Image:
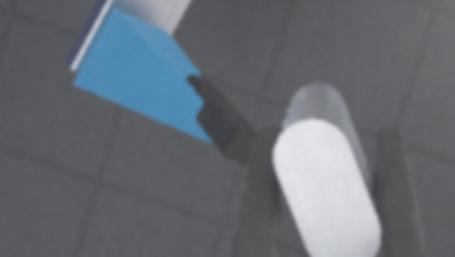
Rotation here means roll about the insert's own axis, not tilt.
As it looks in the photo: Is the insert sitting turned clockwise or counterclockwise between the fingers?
Counterclockwise
